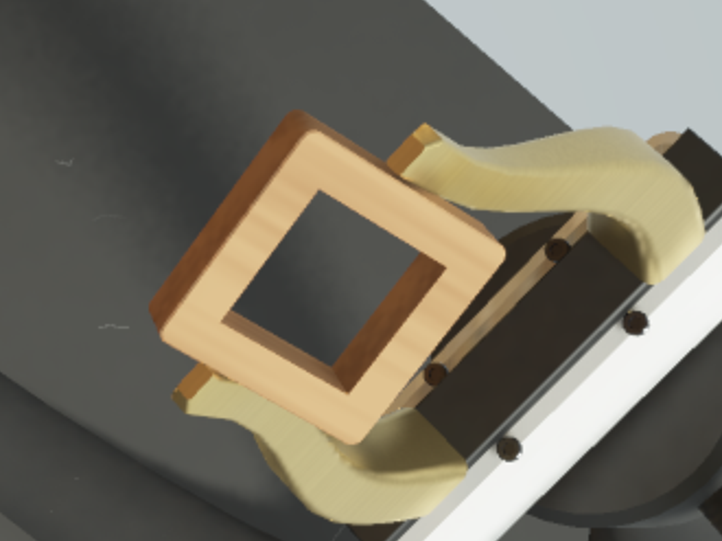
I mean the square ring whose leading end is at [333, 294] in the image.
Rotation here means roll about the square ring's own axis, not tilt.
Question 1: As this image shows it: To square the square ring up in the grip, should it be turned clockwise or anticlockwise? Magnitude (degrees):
Clockwise, 6 degrees
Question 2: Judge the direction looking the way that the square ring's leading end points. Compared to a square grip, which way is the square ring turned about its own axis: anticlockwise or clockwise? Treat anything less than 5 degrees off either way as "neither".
Clockwise
